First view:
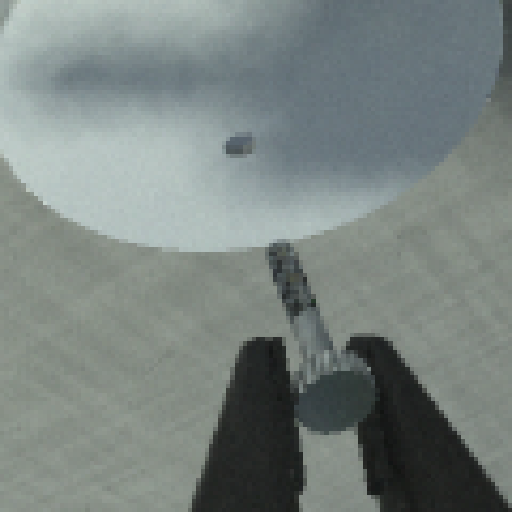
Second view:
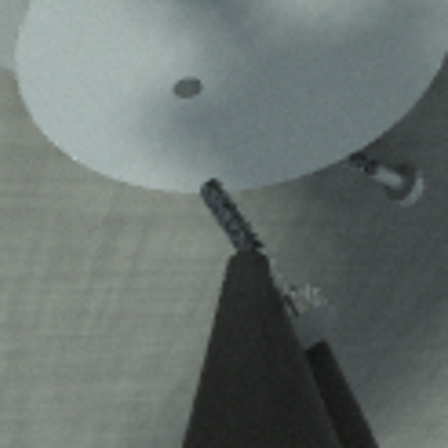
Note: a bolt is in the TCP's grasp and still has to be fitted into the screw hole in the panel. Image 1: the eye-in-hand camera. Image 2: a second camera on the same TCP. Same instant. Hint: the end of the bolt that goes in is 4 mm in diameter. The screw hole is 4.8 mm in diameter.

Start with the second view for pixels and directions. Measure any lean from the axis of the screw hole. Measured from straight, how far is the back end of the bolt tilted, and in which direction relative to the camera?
9.0°, toward the camera
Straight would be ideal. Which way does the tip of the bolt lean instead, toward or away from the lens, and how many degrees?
Away from the lens, 9.0°
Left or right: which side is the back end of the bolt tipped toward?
Right
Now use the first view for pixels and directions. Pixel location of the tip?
[279, 252]
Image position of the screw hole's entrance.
[240, 145]
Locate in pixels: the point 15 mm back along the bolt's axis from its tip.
[306, 321]
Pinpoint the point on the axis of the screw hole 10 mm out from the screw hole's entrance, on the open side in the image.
[252, 199]
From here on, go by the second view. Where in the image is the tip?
[210, 188]
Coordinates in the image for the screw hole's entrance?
[187, 88]
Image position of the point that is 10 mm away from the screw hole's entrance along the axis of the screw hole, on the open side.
[196, 135]
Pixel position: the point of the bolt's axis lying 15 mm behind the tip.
[255, 255]
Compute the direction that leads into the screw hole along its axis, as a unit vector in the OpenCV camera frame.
[-0.01, -0.82, 0.57]
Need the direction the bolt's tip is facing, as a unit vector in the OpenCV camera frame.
[-0.26, -0.63, 0.73]
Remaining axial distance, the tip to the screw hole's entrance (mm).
19 mm
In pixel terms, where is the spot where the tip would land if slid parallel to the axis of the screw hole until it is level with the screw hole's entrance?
[192, 95]
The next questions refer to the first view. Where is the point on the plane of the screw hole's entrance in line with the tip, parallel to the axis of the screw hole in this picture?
[254, 146]
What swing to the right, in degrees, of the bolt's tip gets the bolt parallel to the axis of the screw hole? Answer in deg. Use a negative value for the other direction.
5.3
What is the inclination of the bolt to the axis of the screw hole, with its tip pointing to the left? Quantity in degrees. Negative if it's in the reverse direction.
5.3
